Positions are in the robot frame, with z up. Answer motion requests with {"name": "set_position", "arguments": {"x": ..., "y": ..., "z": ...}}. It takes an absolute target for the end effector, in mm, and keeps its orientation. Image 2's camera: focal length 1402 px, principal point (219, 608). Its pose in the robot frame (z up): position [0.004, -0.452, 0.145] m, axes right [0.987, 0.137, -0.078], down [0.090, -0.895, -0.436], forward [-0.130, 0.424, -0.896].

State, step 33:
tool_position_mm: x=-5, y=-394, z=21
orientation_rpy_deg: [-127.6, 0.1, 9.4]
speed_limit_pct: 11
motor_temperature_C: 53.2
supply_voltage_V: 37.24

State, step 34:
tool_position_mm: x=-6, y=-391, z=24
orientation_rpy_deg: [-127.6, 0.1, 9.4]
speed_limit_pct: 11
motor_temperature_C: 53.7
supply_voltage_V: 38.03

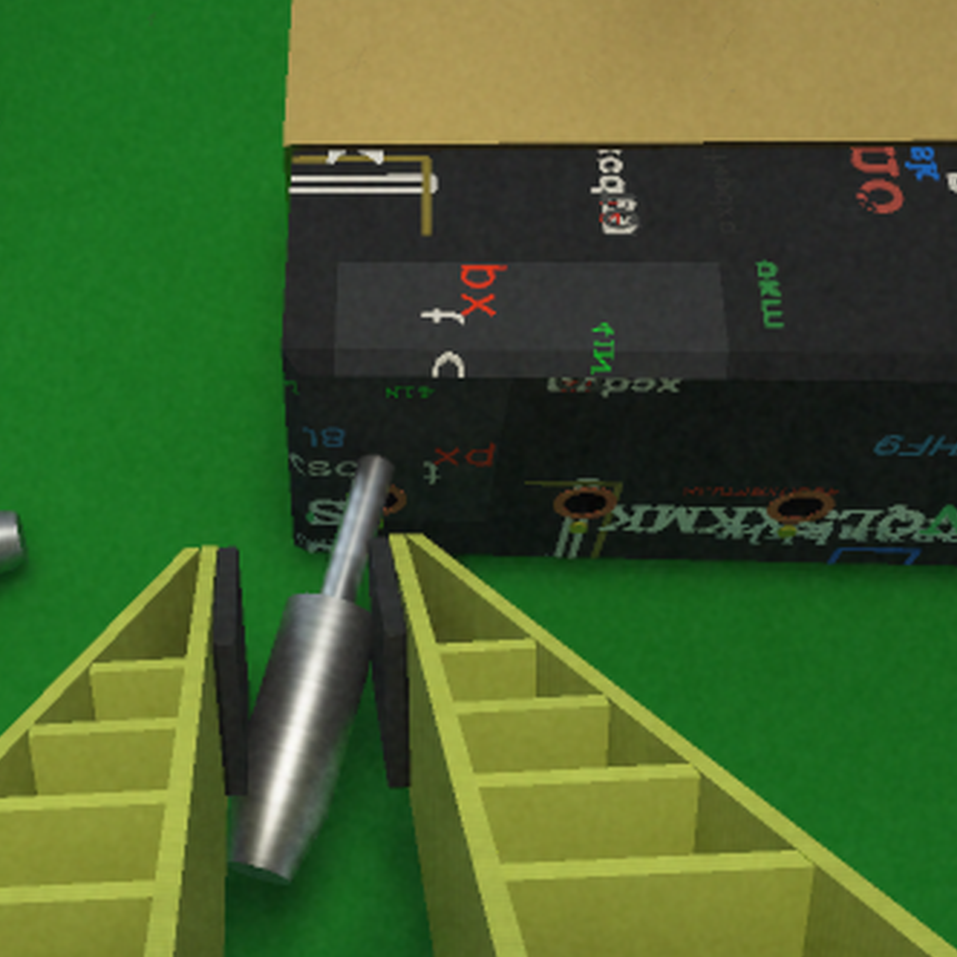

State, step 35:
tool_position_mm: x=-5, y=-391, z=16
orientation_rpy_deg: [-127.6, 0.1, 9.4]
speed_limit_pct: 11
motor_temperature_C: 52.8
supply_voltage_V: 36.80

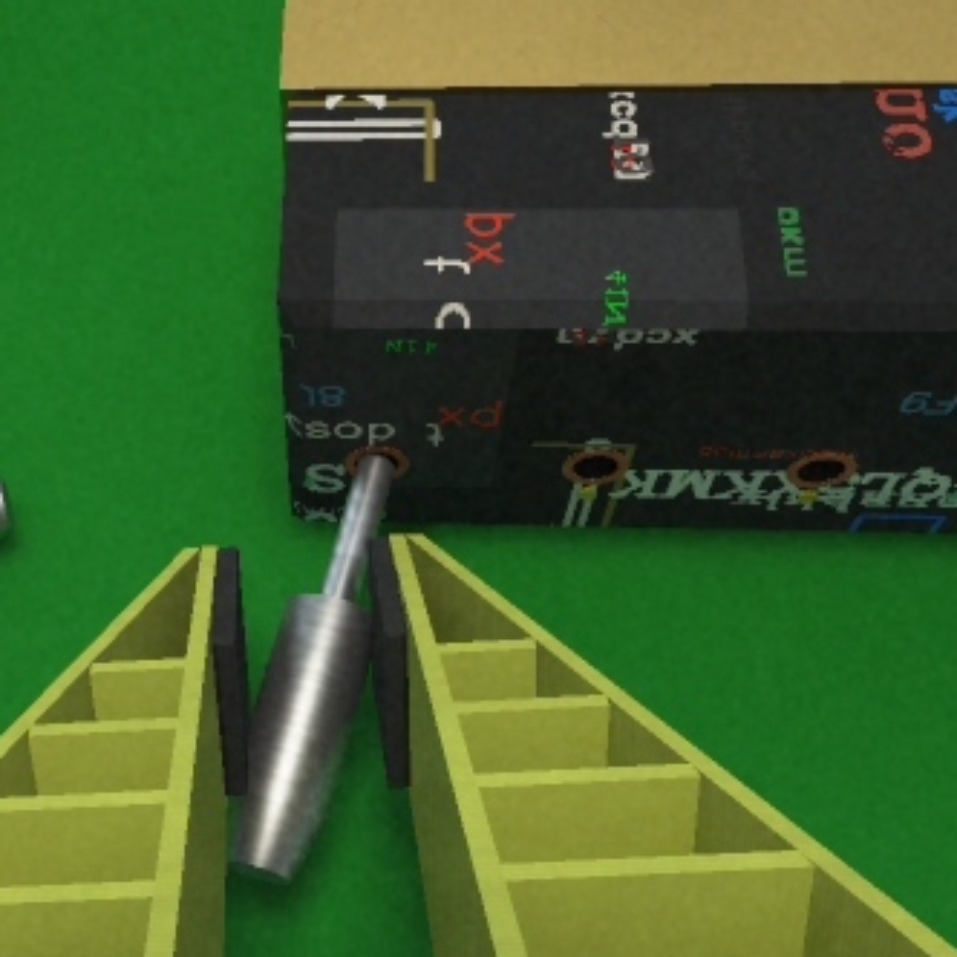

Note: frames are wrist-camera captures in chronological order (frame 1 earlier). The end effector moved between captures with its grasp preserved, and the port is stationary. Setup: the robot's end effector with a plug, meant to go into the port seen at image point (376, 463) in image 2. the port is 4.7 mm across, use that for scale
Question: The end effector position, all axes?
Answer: x=-5, y=-391, z=16
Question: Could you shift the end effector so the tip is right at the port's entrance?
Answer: {"name": "set_position", "arguments": {"x": -5, "y": -390, "z": 13}}
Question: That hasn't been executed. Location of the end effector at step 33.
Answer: x=-5, y=-394, z=21
